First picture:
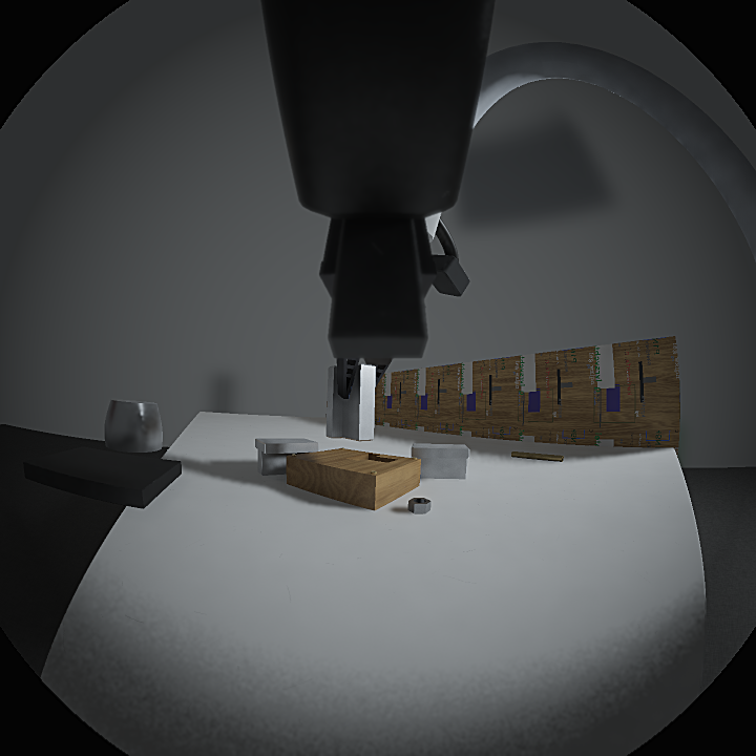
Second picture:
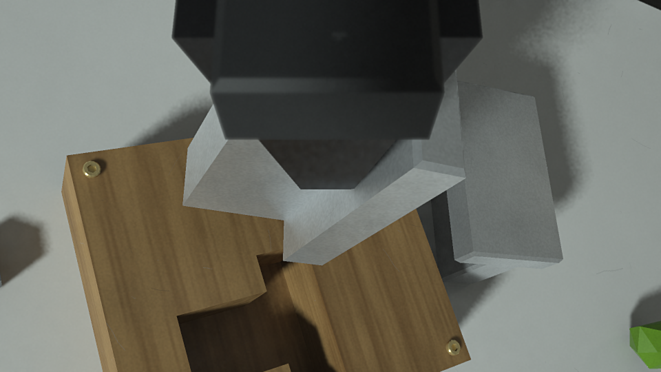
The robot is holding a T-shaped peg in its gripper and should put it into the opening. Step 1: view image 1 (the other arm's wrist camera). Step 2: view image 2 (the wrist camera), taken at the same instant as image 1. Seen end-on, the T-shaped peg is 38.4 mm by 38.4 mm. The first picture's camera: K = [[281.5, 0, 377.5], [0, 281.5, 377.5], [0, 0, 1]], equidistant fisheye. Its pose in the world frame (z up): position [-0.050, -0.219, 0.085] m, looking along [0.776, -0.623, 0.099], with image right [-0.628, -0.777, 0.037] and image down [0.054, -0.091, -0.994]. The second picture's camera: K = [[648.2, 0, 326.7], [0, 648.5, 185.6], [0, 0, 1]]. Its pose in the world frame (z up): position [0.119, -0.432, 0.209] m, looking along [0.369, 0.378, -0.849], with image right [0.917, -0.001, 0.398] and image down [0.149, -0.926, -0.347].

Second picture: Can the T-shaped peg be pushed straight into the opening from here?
Not yet. Turn the T-shaped peg 20° counterclockwise, as seen from its back end. Move the T-shaped peg 10.4 mm right and 33.7 mm toward the bottom of the picture. Then guide it straight in.
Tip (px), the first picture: (354, 438)
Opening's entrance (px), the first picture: (374, 458)
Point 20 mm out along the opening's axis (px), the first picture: (375, 439)
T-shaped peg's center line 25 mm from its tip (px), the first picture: (354, 412)
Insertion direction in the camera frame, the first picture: [-0.04, 0.99, -0.10]
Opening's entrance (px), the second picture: (260, 332)
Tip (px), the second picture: (255, 189)
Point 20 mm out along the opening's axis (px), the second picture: (284, 319)
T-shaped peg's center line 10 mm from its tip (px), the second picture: (267, 176)
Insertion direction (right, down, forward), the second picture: [-0.40, 0.35, 0.85]
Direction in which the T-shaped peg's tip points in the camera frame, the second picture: [-0.41, 0.35, 0.84]
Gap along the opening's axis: 23.1 mm
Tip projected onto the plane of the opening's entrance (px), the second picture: (231, 215)
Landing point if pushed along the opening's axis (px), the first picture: (353, 463)
